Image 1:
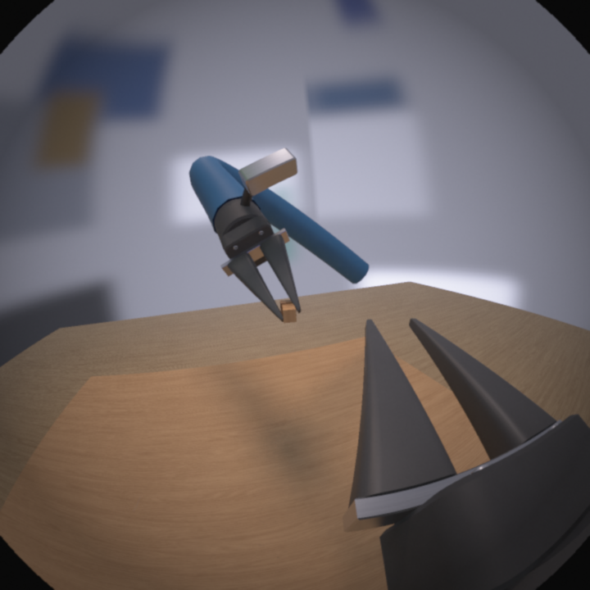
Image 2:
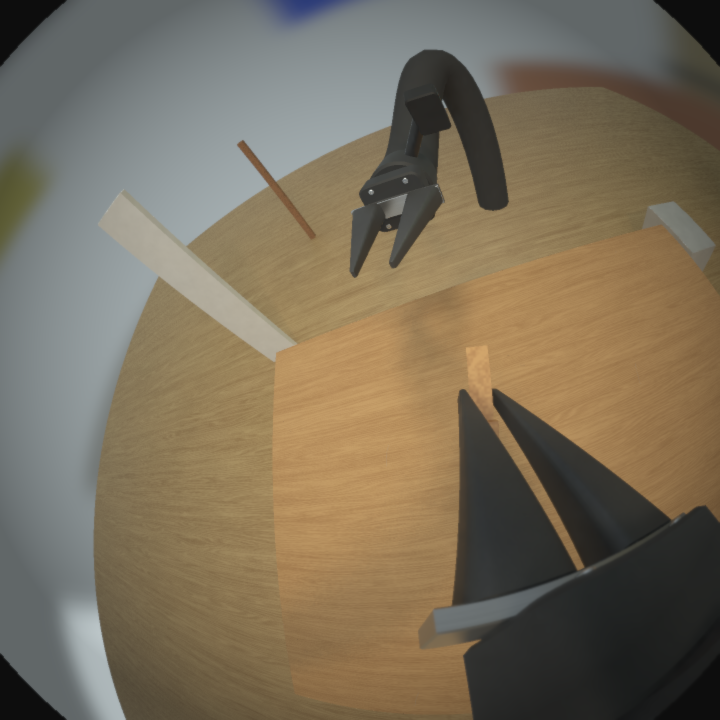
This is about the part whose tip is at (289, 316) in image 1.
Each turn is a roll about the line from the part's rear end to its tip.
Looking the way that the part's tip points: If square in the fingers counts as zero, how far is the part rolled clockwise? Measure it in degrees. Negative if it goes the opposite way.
-25.5

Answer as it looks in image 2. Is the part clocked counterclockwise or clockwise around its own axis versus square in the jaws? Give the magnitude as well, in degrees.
25.5° counterclockwise

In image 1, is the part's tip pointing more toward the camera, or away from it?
Toward

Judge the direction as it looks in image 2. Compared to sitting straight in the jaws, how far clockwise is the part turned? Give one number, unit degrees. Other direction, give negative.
-25.5

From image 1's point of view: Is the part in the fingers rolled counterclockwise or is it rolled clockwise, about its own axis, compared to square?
Clockwise
